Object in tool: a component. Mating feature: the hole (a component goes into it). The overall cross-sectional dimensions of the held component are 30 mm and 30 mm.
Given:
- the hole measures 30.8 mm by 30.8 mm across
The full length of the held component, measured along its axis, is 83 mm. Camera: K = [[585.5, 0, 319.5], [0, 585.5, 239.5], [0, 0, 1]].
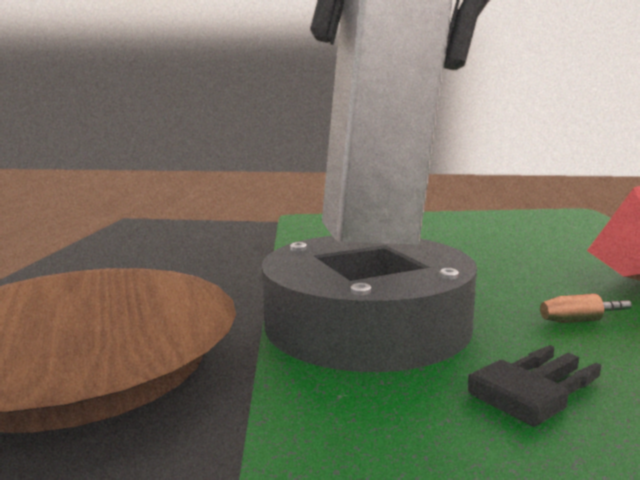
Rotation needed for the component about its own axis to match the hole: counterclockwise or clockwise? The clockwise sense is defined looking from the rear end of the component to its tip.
counterclockwise
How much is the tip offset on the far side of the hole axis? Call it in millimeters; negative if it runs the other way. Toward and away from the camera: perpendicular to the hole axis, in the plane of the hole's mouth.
-3
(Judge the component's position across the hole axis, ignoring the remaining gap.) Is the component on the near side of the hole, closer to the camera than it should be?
Yes
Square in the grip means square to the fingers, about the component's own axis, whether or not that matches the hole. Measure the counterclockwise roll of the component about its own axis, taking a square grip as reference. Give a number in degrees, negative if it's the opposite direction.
21
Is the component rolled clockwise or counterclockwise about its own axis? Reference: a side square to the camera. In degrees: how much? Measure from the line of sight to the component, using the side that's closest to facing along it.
counterclockwise, 16°
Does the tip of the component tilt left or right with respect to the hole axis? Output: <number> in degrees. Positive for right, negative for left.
-6
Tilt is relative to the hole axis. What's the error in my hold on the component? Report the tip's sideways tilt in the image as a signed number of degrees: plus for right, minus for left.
-6°
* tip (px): (368, 231)
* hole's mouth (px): (369, 261)
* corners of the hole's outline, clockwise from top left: (315, 255), (384, 245), (427, 267), (351, 279)
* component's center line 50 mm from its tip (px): (384, 91)
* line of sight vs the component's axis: 76°
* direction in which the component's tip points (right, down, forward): [-0.09, 0.96, 0.26]
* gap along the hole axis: 12 mm
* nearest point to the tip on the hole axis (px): (369, 229)
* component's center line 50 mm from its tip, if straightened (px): (369, 90)
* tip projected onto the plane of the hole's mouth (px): (368, 263)
